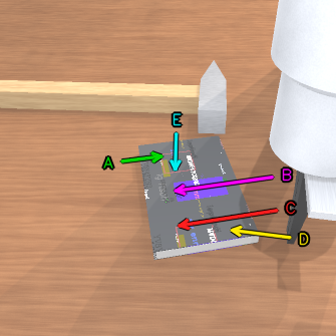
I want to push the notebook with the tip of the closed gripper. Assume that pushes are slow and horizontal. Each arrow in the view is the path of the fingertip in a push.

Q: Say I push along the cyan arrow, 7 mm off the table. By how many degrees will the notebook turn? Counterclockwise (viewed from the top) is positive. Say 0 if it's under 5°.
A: 8
